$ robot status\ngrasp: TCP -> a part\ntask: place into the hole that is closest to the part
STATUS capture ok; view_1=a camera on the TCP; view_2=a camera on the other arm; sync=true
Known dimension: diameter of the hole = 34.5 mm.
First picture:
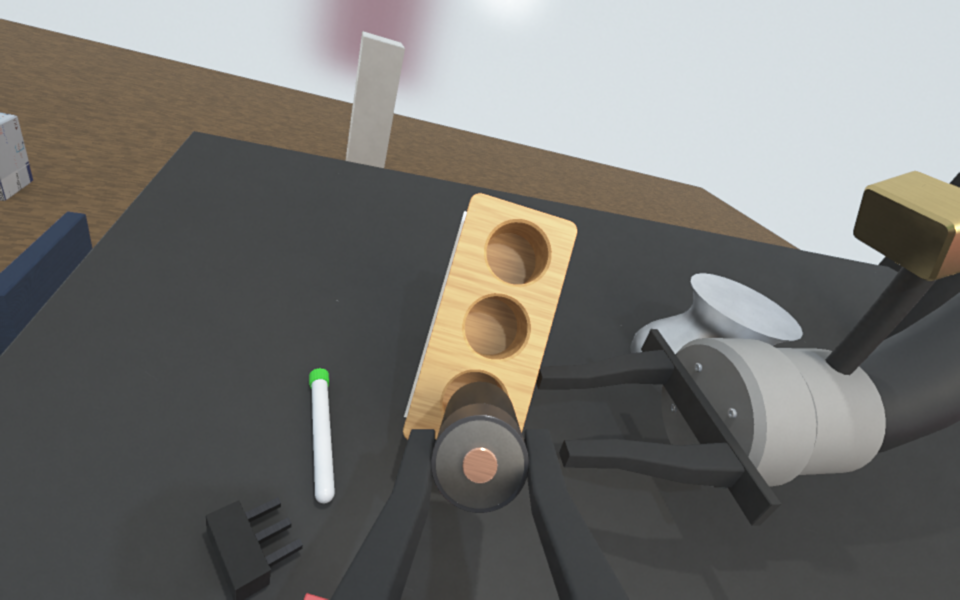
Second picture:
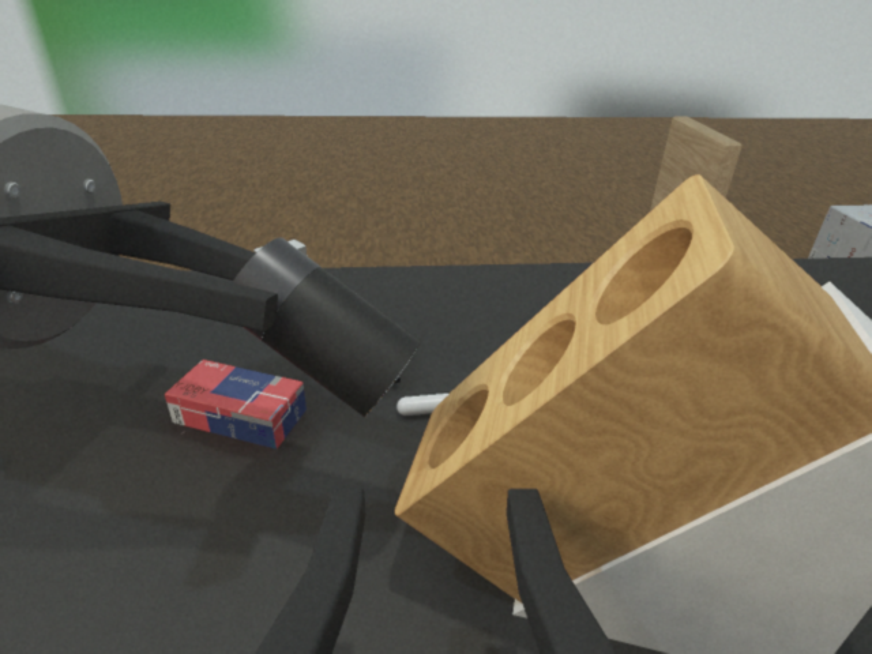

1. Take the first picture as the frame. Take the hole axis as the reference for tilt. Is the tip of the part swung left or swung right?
It's swung right.

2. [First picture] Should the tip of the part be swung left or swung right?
It should be swung left.

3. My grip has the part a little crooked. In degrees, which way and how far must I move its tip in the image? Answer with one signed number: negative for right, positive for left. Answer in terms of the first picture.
5°

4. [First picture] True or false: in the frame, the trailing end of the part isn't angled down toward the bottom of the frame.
False

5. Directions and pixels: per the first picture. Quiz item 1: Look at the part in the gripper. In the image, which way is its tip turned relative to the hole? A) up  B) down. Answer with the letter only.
A
